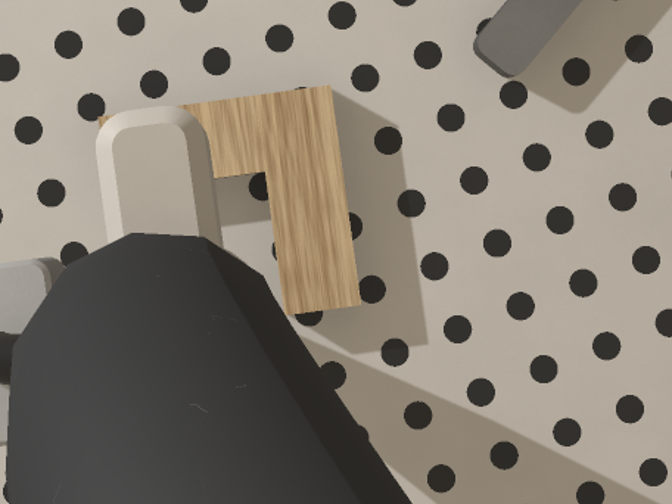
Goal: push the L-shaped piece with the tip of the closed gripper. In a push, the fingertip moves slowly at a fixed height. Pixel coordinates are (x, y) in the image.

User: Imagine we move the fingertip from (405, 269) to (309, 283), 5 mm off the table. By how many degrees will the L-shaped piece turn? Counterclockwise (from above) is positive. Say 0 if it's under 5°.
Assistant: -15
